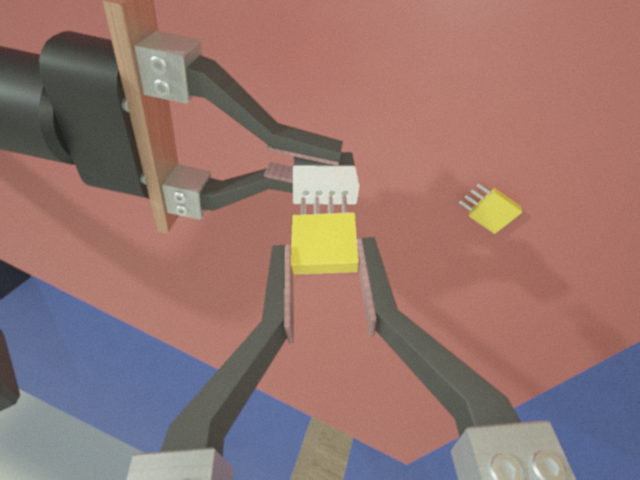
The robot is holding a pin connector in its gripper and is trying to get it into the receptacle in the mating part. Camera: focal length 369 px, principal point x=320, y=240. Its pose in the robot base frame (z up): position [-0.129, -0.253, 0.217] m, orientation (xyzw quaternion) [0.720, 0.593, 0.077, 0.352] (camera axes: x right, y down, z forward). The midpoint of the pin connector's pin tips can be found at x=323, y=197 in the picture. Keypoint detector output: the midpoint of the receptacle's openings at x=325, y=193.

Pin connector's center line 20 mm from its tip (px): x=324, y=241
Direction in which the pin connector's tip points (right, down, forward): [-0.01, -0.80, 0.59]
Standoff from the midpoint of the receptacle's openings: 0.66 cm
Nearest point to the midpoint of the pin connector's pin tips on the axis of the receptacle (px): x=326, y=204
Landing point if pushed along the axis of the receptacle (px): x=322, y=186
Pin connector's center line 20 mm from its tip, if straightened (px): x=326, y=235

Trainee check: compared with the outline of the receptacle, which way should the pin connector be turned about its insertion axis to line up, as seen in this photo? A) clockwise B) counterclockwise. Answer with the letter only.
A

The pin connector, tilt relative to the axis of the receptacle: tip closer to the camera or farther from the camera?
Closer

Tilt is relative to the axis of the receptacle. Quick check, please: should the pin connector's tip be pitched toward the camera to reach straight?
No

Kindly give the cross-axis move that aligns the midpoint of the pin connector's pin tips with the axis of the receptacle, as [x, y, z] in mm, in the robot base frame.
[3.5, -0.1, -0.8]

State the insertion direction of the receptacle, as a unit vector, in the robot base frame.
[-0.22, -0.30, -0.93]

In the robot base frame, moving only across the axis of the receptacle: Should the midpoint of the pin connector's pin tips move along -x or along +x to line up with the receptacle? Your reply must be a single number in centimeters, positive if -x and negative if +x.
-0.35

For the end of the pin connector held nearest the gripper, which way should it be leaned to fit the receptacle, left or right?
right

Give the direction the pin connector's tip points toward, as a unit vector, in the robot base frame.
[-0.33, -0.21, -0.92]

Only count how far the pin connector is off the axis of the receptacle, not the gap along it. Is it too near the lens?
Yes

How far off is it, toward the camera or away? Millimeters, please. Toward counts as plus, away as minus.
+3.5 mm
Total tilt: 8 degrees
